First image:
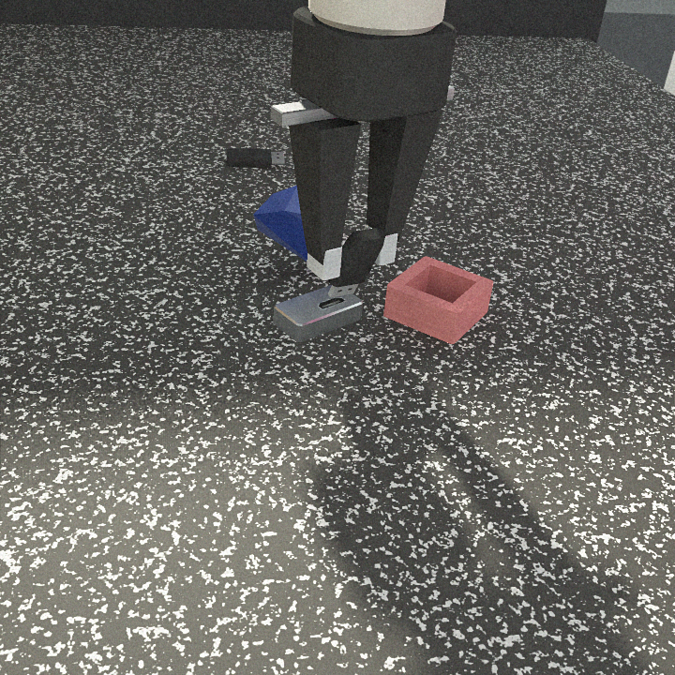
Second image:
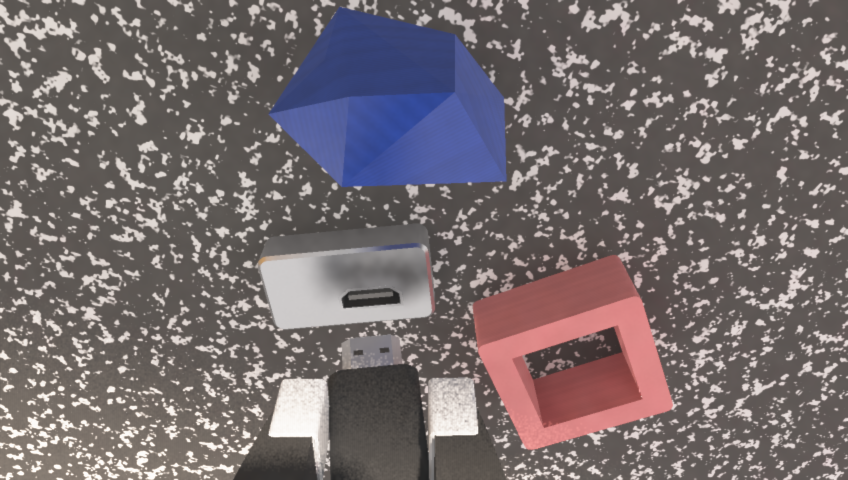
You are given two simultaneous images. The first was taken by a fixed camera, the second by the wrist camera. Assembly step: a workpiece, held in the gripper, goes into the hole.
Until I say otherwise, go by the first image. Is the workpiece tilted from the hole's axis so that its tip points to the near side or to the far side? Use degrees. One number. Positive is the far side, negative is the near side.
12
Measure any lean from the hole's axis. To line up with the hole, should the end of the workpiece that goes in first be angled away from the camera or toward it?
toward
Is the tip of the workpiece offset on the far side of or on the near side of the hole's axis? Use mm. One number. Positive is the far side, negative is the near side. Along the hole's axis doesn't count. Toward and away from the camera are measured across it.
-5
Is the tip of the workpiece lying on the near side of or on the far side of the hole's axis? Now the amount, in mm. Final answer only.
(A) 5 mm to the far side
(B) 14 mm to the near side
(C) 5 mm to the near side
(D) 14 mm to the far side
C
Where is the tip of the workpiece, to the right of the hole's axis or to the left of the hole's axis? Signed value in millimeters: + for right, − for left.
4
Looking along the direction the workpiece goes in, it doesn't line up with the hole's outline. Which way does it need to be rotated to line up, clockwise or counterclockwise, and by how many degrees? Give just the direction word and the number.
counterclockwise 6
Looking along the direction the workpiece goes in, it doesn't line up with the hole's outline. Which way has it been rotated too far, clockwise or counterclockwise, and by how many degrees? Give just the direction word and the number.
clockwise 6
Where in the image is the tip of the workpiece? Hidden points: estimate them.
(339, 292)
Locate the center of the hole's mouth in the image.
(331, 302)
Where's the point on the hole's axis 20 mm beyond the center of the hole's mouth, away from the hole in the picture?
(333, 267)
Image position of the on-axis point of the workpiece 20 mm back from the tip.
(354, 263)
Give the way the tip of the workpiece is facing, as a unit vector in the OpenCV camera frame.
[-0.34, 0.64, 0.69]
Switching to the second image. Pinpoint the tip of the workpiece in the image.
(370, 340)
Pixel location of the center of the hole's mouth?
(370, 297)
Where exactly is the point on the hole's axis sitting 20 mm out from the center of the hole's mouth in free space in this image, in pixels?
(365, 351)
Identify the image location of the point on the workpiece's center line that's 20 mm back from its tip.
(376, 419)
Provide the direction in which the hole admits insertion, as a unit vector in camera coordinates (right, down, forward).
[-0.01, -0.51, 0.86]
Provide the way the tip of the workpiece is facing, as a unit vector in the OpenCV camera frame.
[-0.12, -0.76, 0.64]
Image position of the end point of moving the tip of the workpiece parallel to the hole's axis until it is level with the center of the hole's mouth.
(372, 317)
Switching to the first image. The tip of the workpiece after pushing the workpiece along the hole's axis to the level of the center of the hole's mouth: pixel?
(338, 308)
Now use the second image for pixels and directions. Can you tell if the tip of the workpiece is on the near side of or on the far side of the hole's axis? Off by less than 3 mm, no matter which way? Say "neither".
Far side
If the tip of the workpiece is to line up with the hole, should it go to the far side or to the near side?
Near side
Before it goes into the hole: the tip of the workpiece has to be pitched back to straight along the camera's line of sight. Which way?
Away from the lens
